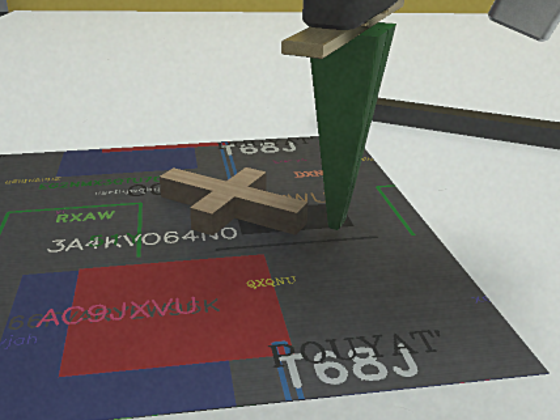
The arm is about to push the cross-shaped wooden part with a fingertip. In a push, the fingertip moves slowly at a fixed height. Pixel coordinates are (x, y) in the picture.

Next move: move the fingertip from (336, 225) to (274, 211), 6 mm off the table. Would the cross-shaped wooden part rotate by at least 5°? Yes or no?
No

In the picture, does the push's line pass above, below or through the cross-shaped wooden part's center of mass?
Through it

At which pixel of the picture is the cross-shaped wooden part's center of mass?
(230, 199)

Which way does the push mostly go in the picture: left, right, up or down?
left
